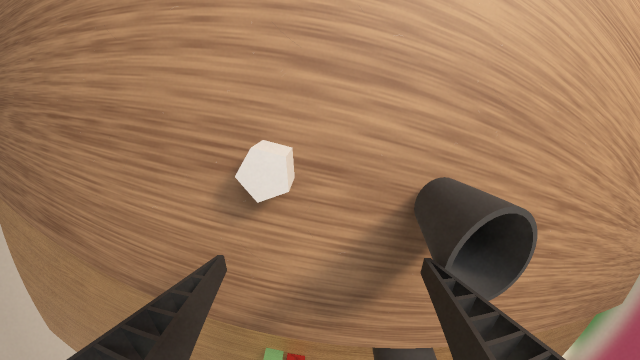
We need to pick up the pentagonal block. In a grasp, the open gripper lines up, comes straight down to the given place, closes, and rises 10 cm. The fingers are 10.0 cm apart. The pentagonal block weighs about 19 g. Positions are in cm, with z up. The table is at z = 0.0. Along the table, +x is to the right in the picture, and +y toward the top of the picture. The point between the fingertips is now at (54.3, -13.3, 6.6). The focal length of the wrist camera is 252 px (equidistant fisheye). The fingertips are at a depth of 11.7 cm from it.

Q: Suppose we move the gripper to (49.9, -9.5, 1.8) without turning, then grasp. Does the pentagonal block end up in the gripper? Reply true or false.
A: true

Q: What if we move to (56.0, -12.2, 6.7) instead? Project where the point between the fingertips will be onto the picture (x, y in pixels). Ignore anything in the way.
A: (360, 250)

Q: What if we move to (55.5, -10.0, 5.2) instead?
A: (349, 195)
